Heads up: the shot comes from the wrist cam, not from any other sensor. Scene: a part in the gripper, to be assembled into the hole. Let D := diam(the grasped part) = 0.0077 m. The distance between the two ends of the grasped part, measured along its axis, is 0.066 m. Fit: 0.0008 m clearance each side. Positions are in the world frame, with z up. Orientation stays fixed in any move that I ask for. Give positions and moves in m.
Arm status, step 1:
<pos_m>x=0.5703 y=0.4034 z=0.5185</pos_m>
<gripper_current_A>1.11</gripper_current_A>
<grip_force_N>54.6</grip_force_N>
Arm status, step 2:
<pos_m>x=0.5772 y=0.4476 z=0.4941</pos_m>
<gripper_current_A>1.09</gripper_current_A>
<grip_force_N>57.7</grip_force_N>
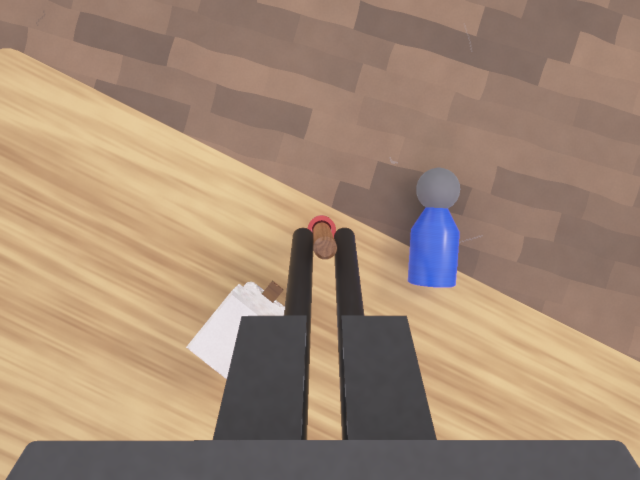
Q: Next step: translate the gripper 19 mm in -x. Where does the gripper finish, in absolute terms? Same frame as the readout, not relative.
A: x=0.5582 y=0.4476 z=0.4941

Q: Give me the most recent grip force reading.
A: 57.7 N

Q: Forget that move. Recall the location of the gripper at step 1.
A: x=0.5703 y=0.4034 z=0.5185
